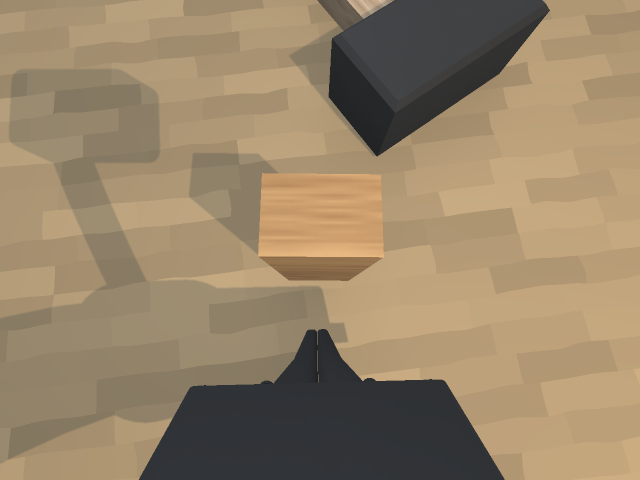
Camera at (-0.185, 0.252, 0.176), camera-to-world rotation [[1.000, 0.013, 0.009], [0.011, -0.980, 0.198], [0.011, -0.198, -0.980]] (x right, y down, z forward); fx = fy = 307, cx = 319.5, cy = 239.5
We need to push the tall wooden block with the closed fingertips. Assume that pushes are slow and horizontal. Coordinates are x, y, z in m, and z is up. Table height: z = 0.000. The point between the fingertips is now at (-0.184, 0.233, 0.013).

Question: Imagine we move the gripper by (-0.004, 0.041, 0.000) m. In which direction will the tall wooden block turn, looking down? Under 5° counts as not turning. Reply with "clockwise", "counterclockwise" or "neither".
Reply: clockwise
